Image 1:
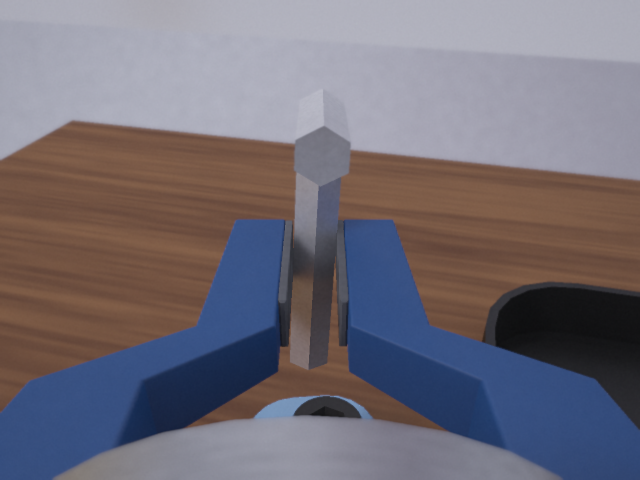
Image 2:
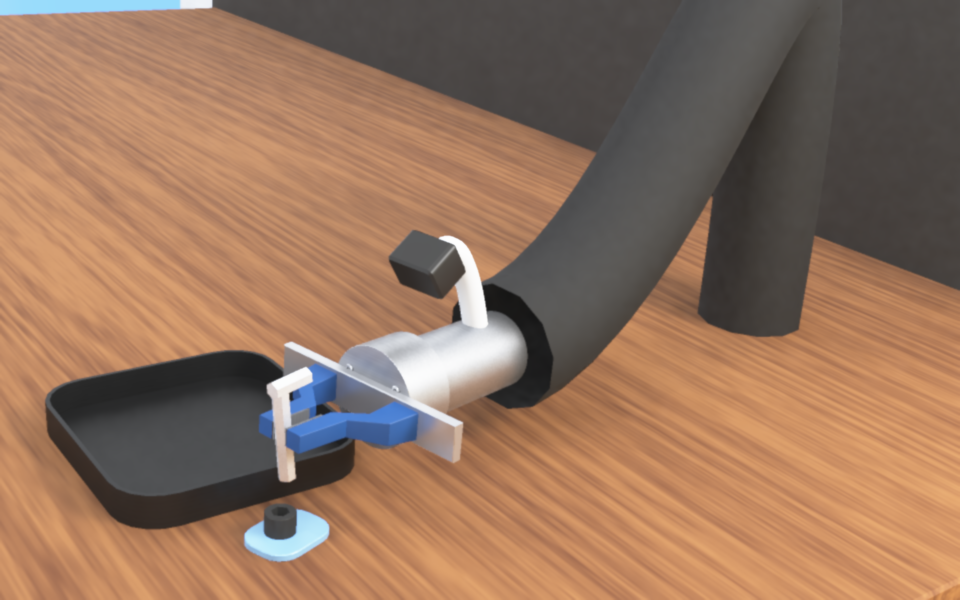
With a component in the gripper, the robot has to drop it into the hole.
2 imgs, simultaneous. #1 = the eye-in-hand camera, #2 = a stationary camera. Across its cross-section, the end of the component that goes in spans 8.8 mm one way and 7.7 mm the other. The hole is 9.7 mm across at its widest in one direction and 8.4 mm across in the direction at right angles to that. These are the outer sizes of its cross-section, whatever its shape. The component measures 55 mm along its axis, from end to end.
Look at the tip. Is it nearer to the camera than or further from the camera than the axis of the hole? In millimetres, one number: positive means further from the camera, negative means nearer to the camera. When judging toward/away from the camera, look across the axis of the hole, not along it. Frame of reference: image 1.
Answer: -0.5
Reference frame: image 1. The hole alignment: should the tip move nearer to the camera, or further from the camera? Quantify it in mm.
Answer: 0.5 mm further
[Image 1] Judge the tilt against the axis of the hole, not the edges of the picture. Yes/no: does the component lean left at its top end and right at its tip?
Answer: no
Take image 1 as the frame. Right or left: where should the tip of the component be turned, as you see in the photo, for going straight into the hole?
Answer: right
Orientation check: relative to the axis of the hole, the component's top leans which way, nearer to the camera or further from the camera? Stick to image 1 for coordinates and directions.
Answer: Further
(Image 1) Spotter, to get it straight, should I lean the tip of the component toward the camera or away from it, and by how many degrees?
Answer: Away from the camera, 4.1°
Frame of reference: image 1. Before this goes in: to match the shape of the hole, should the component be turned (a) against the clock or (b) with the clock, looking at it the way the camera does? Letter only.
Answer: a
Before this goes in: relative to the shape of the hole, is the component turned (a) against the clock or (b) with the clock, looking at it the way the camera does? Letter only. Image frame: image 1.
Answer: b
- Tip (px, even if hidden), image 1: [308, 357]
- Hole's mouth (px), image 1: [327, 422]
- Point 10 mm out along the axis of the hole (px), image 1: [327, 391]
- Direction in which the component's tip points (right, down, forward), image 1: [-0.05, 0.88, 0.47]
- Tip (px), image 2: [287, 478]
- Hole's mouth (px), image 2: [280, 511]
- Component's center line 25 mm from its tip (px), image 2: [283, 434]
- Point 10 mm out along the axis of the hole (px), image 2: [280, 494]
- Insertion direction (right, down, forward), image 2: [-0.07, 0.93, 0.37]
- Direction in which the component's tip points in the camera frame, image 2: [0.01, 0.92, 0.39]
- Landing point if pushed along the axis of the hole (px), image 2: [286, 514]
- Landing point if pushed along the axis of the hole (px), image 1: [308, 424]
